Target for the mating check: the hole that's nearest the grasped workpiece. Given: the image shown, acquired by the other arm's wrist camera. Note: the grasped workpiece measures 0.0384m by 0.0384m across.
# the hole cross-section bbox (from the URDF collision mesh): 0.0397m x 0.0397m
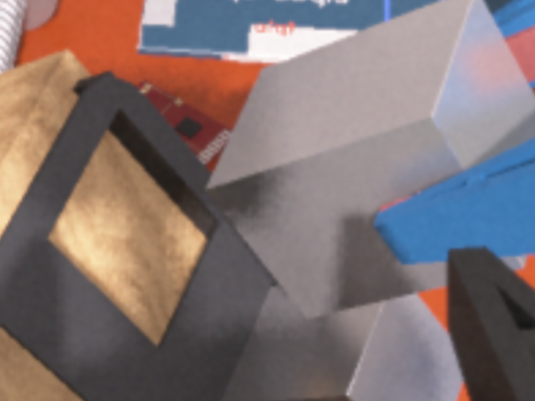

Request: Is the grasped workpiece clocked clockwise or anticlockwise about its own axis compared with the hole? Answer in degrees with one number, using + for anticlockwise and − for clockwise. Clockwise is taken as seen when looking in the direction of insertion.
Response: -4
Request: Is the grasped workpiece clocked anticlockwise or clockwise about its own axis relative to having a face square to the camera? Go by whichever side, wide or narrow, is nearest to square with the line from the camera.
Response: Anticlockwise
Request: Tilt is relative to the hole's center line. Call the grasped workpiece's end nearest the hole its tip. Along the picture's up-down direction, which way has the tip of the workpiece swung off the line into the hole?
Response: Downward
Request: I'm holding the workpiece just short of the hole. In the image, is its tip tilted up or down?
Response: Down
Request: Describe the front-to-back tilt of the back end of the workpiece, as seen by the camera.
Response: Leaning away from the camera
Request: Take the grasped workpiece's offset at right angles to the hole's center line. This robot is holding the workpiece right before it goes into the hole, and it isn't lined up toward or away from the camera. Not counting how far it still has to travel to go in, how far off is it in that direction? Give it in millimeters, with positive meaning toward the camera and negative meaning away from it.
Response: -4 mm
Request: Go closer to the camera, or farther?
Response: Closer.
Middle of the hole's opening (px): (140, 229)
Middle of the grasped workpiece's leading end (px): (283, 194)
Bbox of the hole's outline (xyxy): [47, 107, 220, 349]
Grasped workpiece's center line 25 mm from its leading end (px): (380, 164)
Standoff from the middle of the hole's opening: 41 mm
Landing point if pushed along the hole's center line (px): (149, 223)
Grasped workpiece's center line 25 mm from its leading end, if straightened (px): (377, 174)
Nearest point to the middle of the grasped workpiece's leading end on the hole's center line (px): (273, 201)
